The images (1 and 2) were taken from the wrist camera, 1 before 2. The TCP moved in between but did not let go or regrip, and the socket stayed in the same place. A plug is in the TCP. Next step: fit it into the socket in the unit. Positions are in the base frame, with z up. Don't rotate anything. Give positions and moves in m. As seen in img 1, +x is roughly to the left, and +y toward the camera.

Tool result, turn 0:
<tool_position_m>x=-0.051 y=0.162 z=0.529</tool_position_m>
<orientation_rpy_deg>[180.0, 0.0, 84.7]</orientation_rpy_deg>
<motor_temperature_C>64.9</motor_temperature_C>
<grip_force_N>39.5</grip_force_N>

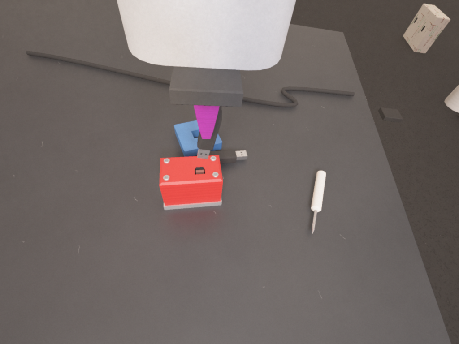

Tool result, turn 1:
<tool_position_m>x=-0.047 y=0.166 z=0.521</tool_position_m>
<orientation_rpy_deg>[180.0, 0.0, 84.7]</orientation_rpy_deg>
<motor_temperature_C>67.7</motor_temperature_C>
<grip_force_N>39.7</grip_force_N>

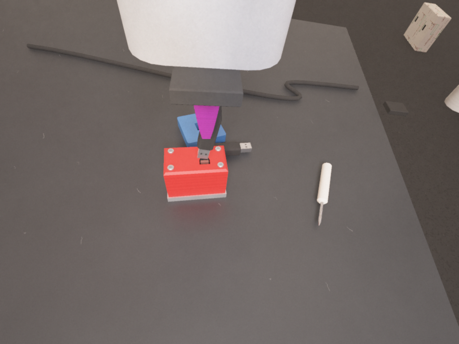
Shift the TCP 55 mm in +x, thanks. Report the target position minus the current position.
x=0.055 y=0.000 z=0.000
